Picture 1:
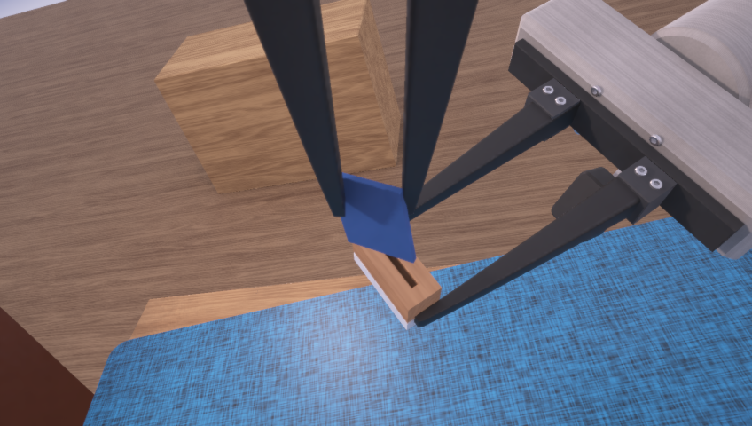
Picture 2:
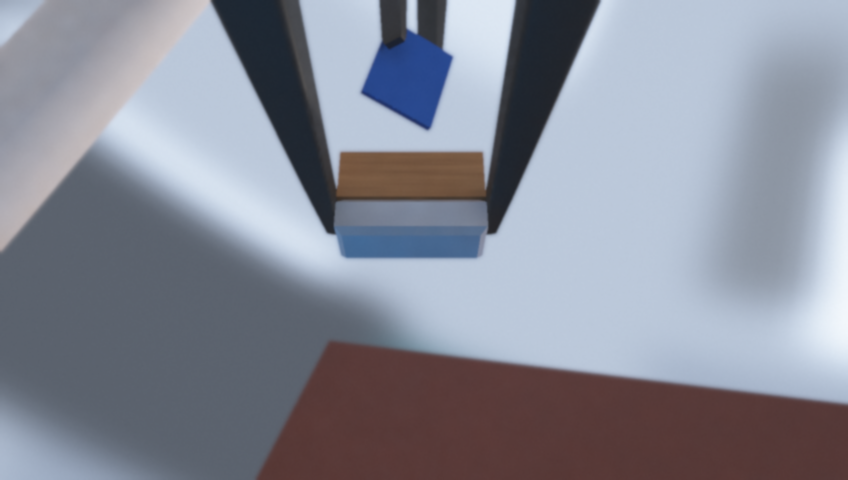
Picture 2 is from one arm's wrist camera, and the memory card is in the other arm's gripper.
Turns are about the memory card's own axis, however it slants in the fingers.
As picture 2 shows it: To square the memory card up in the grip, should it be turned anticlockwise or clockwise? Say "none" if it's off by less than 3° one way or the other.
Clockwise
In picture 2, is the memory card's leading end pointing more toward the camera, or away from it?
Toward
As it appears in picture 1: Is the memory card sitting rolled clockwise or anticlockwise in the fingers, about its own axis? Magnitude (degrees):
Clockwise, 29°
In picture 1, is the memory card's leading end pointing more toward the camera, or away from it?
Away
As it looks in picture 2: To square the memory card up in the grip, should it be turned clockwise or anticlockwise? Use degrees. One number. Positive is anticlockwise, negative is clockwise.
-29
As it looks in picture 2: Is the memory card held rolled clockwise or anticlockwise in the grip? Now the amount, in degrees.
Anticlockwise, 29°
